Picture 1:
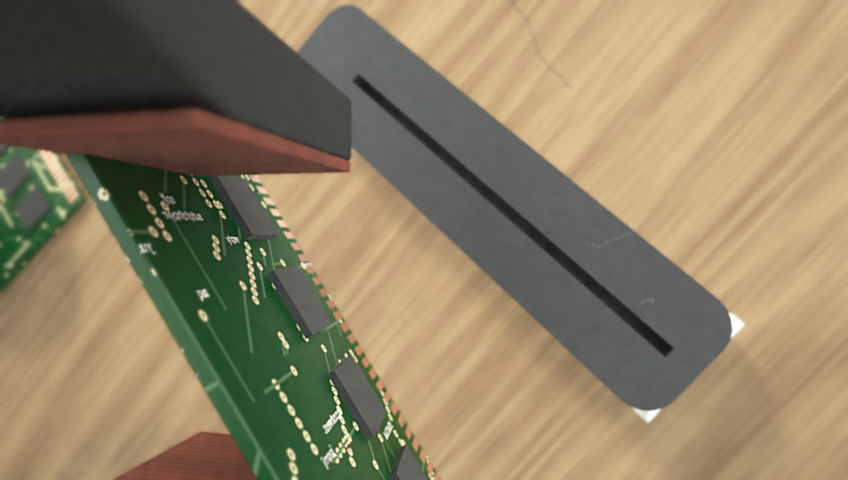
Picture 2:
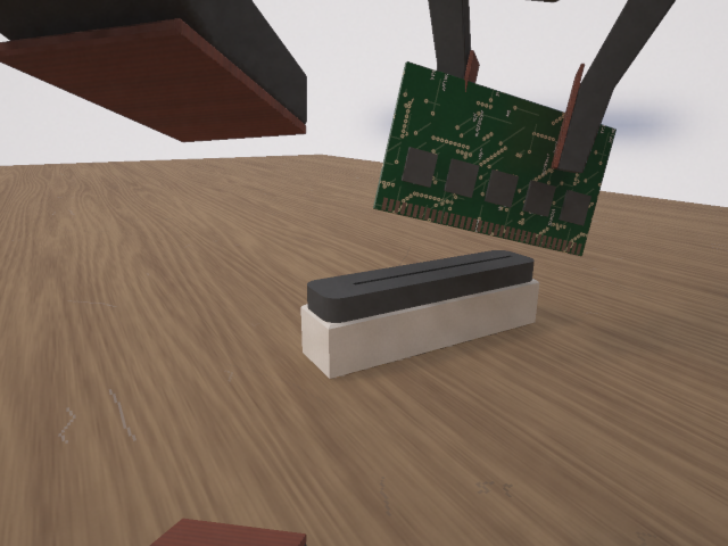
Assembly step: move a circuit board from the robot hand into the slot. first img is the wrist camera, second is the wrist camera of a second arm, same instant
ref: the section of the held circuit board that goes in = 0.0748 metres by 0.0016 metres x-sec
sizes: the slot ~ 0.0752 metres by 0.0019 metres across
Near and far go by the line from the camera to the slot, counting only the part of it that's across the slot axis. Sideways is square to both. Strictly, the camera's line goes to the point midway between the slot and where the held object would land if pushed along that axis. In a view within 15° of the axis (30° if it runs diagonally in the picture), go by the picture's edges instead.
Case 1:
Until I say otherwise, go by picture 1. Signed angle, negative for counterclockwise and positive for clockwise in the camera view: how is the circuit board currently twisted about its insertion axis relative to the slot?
16.0°

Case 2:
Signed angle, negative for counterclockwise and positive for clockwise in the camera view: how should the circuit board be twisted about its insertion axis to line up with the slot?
-16.0°

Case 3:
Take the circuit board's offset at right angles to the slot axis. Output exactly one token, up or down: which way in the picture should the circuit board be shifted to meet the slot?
up

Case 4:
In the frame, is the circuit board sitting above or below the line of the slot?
Below

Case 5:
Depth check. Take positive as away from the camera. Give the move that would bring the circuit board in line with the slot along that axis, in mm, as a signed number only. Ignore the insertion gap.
-14.9

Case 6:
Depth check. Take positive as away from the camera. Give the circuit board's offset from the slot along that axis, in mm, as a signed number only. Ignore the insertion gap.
+14.9

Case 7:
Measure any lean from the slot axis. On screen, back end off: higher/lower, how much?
Lower, 2.8°

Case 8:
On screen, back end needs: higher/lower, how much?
Higher, 2.8°

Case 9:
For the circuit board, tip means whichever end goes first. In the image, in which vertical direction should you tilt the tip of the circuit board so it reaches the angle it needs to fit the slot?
Down

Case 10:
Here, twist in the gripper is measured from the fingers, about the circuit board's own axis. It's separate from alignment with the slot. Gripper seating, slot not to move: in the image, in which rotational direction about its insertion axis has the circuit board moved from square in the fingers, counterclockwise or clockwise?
Counterclockwise

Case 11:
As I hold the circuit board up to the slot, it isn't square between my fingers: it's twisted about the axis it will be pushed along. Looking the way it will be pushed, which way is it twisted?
Counterclockwise

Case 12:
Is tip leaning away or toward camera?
away
